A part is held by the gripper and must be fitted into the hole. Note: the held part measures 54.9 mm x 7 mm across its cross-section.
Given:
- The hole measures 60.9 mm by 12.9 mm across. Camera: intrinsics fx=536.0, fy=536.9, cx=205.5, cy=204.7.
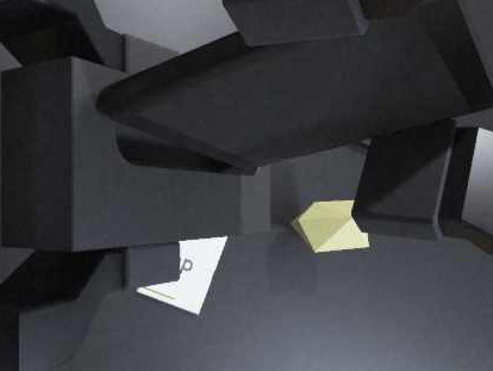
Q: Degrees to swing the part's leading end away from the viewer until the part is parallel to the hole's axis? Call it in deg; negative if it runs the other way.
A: 2

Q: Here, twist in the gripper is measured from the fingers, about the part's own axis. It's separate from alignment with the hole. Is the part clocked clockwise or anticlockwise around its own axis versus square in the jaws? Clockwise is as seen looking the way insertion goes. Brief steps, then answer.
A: Across its leading end, its midline runs from [188, 120] to [190, 149]
Square in the fingers, that would run from [191, 122] to [187, 147]
So it's rolled about 20° anticlockwise
Answer: anticlockwise

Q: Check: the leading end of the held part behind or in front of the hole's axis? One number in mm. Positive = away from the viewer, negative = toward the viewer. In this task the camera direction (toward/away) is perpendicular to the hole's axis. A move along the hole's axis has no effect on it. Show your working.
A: Leading end at [189, 134], hole at [203, 144]
Gap along the axis ≈ 2.1 mm
Pushed straight in, it lands at [181, 135]
Its miss has a component of 20.4 px toward the viewer
Scale that way ≈ 2.4 px/mm
Offset = 20.4 / 2.4 = 8.5 mm
Answer: -8.5

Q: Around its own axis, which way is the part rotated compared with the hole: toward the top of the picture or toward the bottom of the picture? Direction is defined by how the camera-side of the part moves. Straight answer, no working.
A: up

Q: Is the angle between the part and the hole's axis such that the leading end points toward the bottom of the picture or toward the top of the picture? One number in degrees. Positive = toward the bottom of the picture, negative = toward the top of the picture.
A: 10

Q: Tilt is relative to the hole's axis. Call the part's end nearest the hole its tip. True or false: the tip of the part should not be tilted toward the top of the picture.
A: False
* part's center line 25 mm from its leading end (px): [289, 103]
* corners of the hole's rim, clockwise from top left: [117, 95], [260, 131], [260, 176], [117, 162]
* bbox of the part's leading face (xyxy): [102, 88, 249, 169]
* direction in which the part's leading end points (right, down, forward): [-0.82, 0.18, 0.54]
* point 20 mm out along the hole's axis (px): [278, 138]
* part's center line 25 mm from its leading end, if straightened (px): [291, 126]
